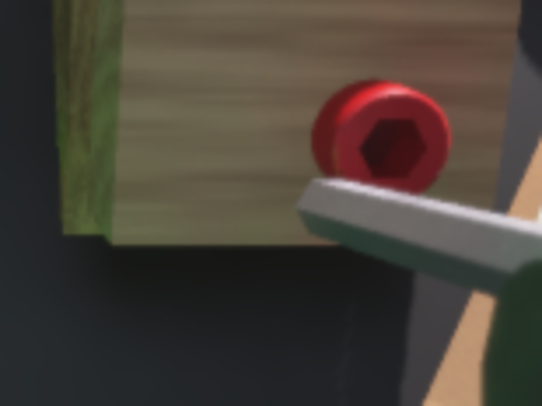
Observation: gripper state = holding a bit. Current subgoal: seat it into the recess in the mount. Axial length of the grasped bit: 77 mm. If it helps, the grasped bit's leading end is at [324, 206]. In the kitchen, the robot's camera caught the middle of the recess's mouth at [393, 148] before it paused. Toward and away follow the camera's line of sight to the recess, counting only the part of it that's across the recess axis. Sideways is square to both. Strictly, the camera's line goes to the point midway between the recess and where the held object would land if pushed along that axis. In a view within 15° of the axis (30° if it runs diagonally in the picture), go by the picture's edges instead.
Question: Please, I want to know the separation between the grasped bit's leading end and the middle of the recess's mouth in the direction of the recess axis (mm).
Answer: 3.2

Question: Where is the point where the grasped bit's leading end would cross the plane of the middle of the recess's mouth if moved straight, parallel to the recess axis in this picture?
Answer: [313, 199]

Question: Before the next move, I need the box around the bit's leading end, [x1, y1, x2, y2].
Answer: [295, 180, 353, 233]

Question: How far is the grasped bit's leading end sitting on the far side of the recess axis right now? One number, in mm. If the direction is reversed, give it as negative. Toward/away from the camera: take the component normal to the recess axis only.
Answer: -3.8

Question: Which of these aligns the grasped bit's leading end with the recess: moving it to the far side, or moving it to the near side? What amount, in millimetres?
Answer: 3.8 mm to the far side

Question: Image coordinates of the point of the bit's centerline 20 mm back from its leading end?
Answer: [408, 230]

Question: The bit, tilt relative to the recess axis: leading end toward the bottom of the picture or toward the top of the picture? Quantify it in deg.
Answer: 6.4 degrees down

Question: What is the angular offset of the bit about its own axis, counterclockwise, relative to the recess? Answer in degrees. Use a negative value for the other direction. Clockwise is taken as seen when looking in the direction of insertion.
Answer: 0.0

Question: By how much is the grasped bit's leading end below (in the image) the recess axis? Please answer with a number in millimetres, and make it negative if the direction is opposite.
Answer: 7.6

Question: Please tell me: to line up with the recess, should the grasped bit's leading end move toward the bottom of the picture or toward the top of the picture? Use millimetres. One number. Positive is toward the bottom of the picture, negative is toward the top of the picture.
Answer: -7.6

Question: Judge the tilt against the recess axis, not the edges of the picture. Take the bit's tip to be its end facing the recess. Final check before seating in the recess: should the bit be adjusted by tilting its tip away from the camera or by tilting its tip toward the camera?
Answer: It should be adjusted by tilting its tip 3.9° toward the camera.

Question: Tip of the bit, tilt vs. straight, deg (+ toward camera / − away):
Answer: -3.9°

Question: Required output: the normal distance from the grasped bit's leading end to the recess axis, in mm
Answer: 8.5
